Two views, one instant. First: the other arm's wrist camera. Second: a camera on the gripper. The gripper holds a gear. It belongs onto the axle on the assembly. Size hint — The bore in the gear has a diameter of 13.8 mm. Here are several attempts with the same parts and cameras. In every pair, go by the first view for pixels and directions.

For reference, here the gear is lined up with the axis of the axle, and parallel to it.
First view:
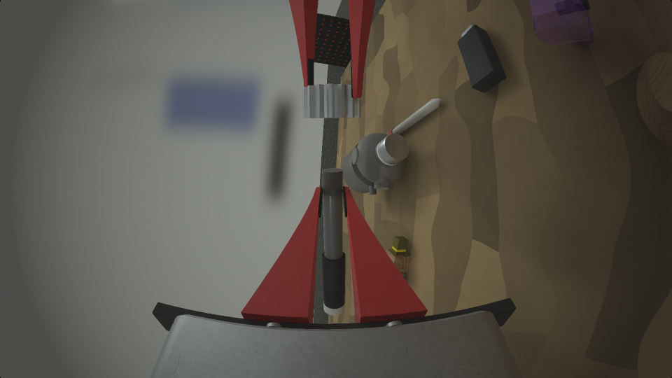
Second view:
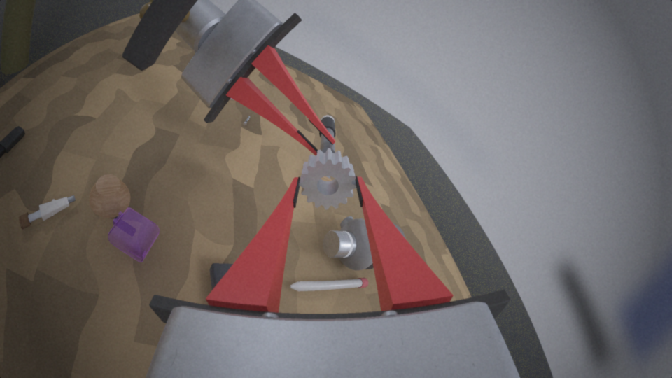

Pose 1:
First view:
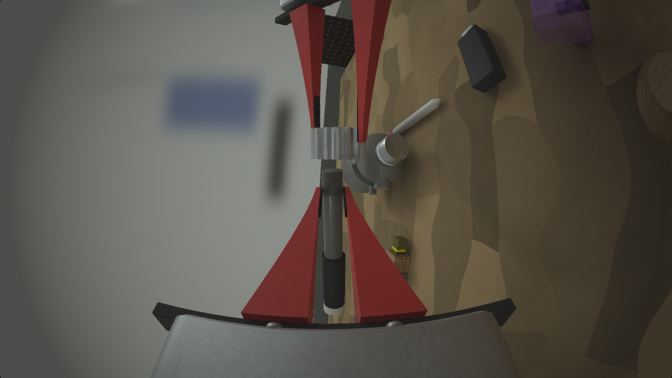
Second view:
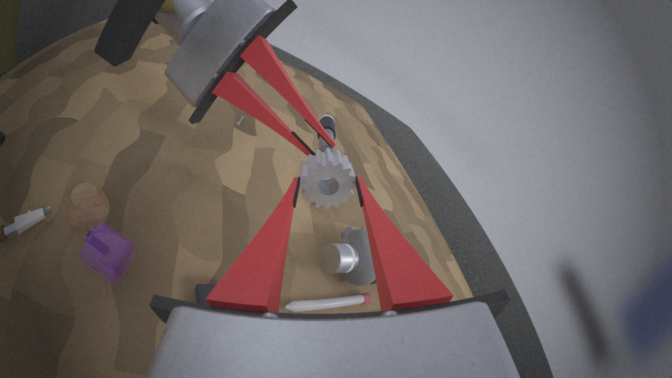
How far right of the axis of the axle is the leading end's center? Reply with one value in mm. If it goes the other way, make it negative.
+3.7
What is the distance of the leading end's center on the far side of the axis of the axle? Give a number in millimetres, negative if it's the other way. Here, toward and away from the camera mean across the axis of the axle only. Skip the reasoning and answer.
+3.9
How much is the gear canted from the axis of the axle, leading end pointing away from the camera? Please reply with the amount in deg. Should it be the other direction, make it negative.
-6
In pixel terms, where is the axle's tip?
(332,170)
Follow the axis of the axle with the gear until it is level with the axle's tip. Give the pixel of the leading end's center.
(338,168)
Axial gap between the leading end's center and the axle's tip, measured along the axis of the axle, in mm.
7.5 mm
